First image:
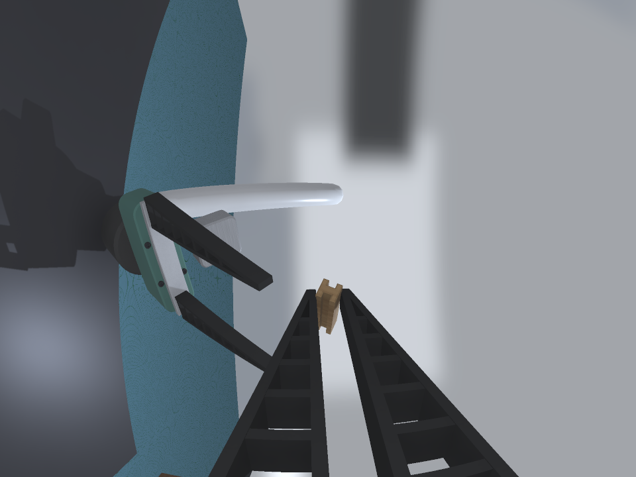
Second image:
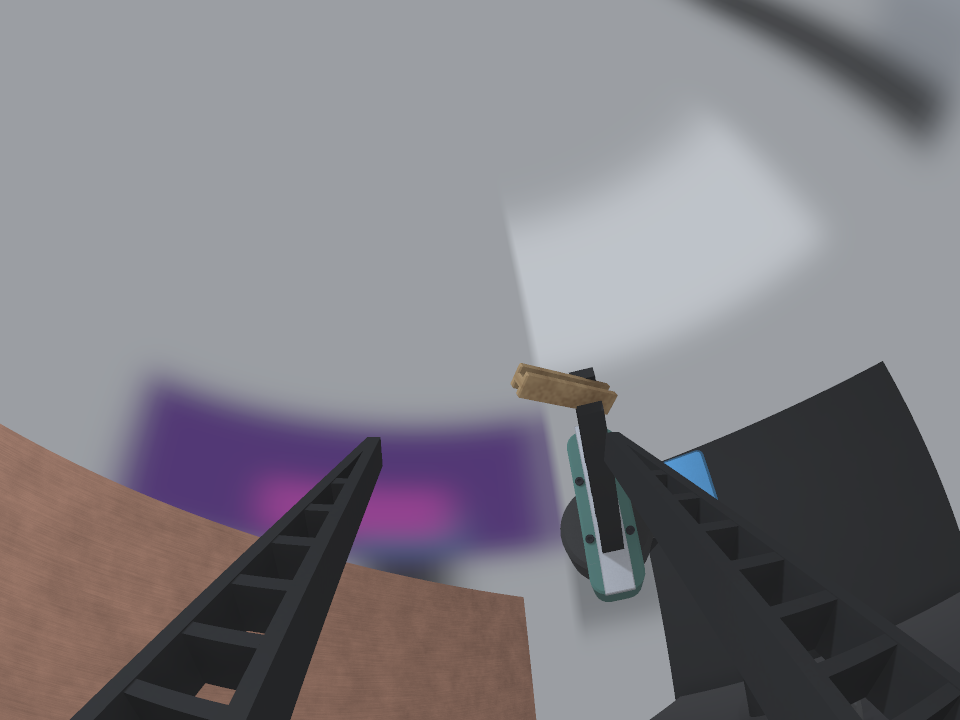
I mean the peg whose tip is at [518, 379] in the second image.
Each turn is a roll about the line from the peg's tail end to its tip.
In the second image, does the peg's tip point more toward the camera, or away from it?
toward
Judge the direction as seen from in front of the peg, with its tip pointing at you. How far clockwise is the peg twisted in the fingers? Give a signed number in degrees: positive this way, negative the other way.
-25
